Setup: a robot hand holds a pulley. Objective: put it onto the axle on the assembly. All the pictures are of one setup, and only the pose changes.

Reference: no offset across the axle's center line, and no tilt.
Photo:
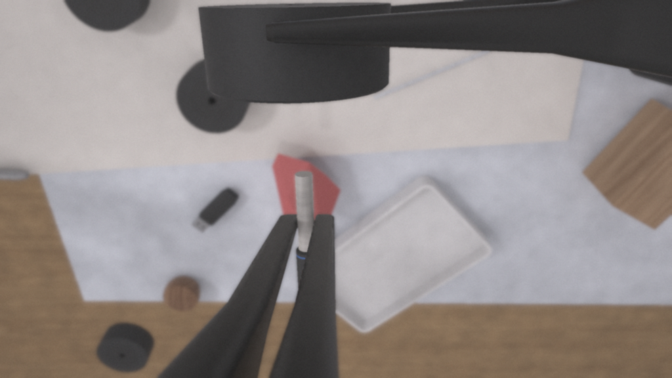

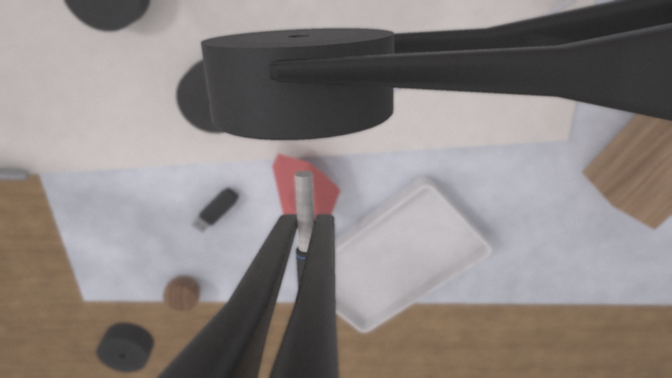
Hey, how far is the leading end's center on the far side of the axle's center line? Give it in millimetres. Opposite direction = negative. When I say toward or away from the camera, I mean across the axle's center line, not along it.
-4

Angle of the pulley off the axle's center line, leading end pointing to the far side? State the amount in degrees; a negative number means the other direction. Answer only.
0

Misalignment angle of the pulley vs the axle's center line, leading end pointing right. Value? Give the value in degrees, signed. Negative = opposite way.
1

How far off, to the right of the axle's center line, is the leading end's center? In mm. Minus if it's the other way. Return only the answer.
1

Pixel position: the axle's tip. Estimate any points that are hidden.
(303, 173)

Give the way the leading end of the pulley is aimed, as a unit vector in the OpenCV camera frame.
[0.04, 0.92, 0.39]

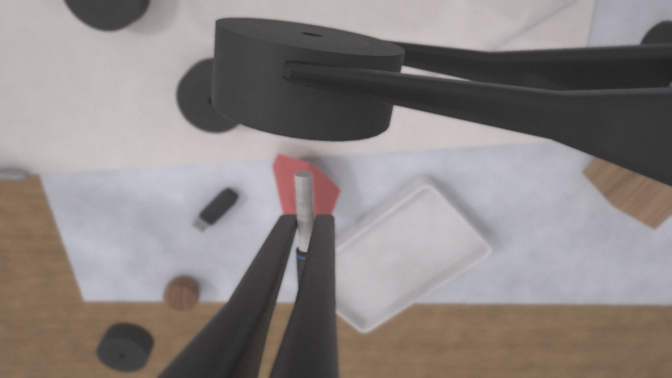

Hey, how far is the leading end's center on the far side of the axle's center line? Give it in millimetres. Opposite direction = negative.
-1

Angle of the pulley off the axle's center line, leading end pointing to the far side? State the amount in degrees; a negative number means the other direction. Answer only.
3

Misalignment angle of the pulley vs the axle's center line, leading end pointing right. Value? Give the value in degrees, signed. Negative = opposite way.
-10

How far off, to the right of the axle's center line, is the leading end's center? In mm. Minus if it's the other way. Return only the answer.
0

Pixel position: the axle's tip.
(303, 173)

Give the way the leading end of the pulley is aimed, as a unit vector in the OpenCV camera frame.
[-0.15, 0.90, 0.41]
